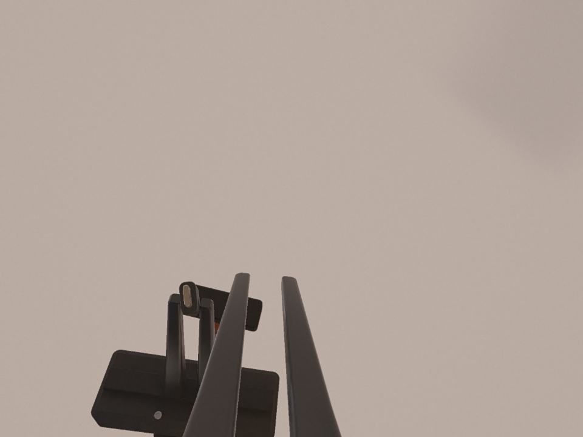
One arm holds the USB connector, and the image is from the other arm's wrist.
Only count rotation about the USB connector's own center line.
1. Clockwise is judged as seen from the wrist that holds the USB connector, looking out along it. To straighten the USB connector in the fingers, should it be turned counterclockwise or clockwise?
counterclockwise

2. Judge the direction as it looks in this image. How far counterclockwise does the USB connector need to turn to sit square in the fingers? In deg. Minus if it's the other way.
-18

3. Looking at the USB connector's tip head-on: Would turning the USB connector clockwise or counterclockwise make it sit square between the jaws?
clockwise
